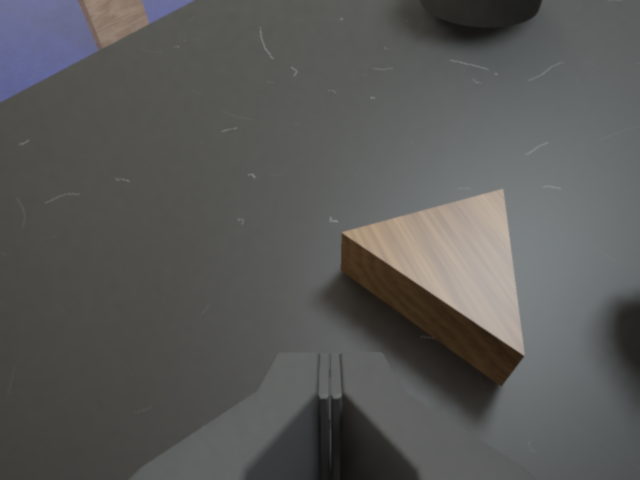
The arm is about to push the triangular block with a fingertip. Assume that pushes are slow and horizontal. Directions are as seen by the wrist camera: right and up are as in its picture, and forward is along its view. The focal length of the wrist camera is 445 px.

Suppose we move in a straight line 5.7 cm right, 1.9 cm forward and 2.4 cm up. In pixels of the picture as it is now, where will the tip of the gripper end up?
[543, 281]

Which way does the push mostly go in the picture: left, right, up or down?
right

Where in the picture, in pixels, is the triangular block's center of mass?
[446, 270]

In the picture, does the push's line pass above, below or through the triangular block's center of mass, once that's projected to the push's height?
Below it

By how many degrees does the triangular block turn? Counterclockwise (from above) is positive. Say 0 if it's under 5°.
54
